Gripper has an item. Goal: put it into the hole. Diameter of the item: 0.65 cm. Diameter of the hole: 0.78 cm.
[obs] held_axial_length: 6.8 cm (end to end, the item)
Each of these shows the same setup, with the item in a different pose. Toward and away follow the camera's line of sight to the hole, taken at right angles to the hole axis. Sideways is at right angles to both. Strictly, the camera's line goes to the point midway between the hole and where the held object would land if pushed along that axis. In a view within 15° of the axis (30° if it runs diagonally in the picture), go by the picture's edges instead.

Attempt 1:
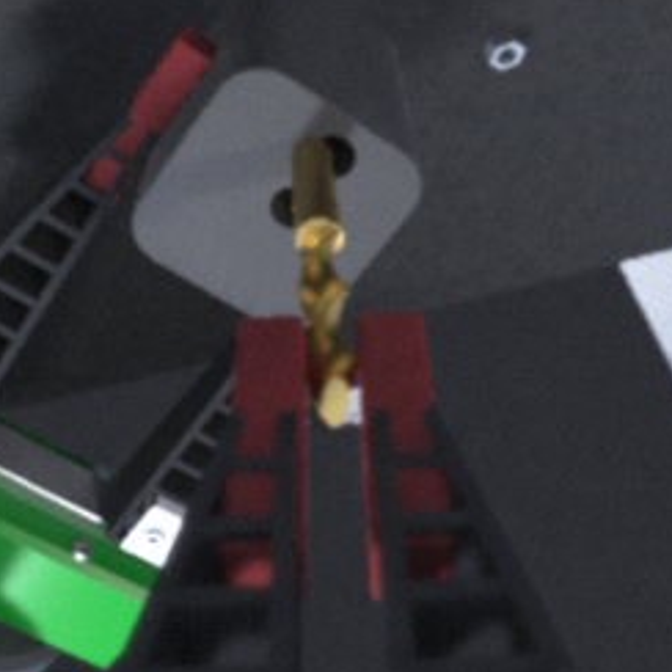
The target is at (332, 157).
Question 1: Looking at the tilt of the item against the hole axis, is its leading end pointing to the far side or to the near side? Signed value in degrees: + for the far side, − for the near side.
+2
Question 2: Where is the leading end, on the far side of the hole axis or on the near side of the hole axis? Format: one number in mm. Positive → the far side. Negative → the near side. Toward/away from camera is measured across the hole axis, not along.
-0.7

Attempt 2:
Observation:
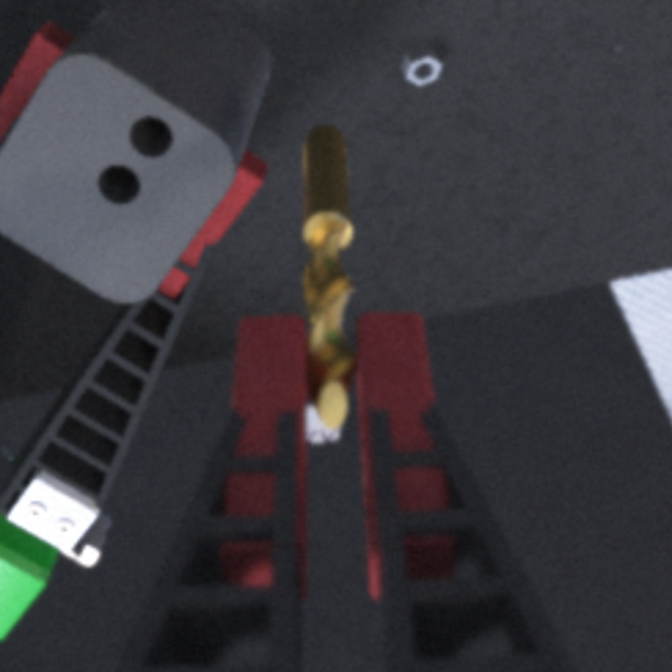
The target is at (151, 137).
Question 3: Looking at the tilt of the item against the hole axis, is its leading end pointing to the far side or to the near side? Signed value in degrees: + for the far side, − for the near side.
-2
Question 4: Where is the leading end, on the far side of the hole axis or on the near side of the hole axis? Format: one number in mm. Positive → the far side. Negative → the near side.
-14.7

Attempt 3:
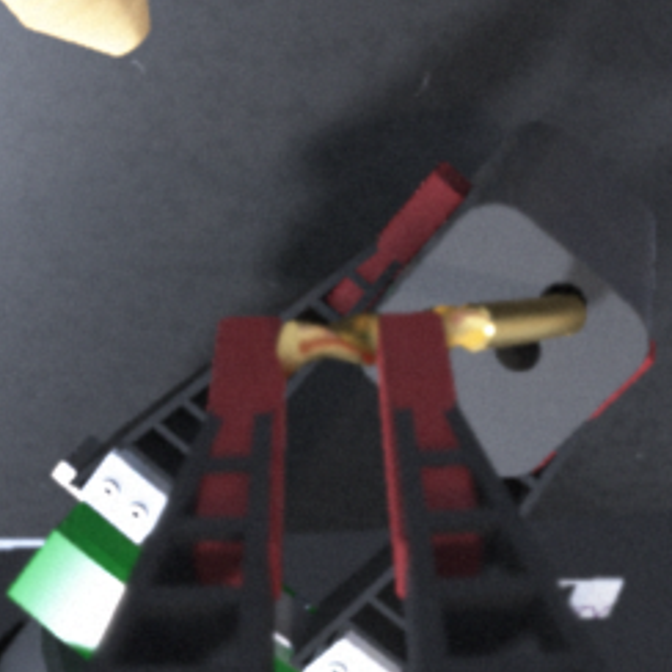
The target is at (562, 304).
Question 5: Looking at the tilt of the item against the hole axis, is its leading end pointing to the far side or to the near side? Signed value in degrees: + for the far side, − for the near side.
+12
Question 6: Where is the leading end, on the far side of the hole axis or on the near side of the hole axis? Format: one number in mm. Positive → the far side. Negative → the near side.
+0.6

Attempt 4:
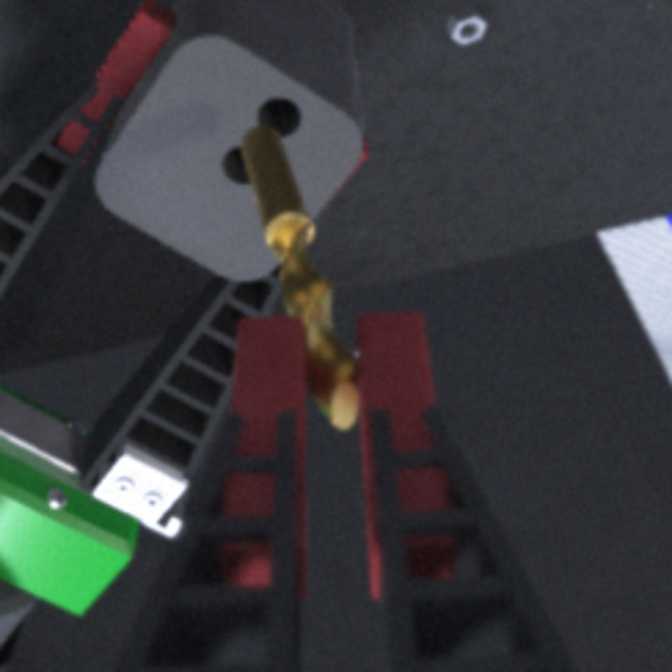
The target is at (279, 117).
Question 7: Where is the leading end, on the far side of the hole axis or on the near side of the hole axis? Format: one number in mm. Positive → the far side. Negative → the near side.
-2.7

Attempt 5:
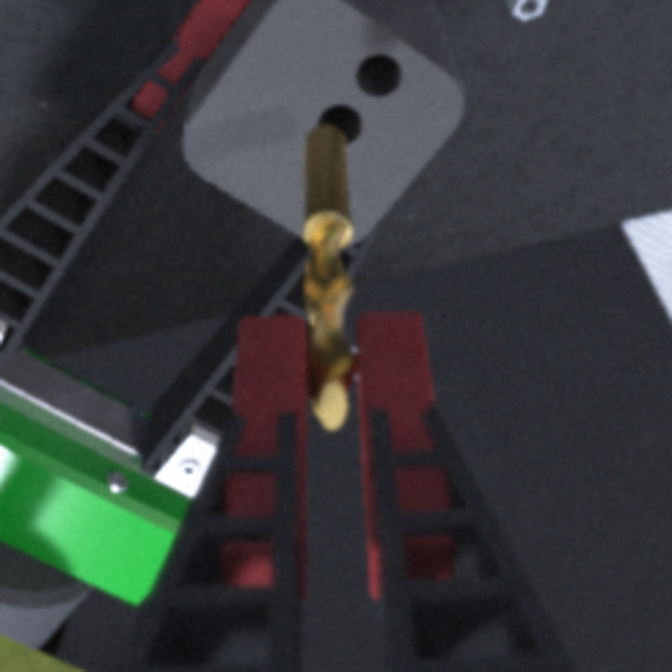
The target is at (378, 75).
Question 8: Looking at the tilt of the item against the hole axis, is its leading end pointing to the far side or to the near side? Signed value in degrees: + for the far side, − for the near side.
0
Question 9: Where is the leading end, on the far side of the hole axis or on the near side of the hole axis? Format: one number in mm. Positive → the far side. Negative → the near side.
+5.9

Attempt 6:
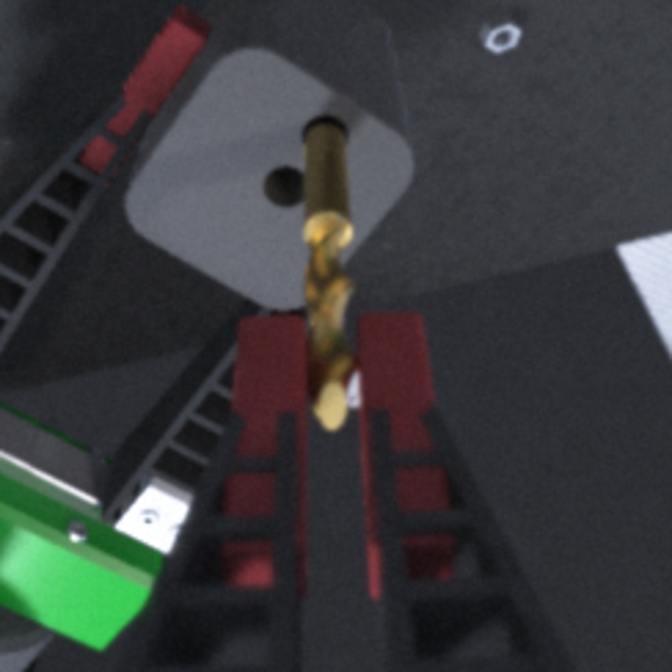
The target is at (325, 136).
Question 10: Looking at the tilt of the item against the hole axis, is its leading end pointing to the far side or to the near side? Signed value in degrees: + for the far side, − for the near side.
0
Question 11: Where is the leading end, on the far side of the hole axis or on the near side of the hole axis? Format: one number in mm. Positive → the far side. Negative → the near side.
0.0
